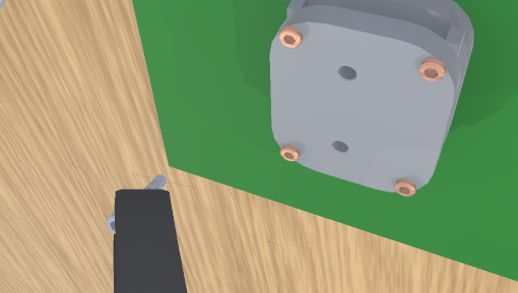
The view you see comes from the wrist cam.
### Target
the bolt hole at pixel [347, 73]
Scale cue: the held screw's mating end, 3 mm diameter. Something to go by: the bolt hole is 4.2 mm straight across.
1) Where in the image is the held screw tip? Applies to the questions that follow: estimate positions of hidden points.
(162, 179)
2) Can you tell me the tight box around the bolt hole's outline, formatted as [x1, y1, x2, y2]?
[338, 66, 356, 80]
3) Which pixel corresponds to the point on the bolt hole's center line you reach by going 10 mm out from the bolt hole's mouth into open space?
(332, 104)
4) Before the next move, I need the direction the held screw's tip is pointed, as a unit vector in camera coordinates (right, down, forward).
[0.49, -0.48, 0.73]
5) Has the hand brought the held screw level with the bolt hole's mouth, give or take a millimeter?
No
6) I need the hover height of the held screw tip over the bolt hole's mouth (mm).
41
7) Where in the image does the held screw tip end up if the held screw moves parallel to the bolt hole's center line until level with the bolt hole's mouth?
(238, 54)
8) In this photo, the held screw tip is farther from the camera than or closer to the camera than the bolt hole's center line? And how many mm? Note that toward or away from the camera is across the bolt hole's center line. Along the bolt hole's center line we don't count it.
12 mm farther
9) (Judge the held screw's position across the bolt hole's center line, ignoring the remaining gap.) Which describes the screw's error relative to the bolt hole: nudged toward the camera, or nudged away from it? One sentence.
It's nudged away from the camera.
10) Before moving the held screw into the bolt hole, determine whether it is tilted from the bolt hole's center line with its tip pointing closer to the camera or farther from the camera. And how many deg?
19.2° farther
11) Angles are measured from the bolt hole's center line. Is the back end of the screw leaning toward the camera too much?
Yes
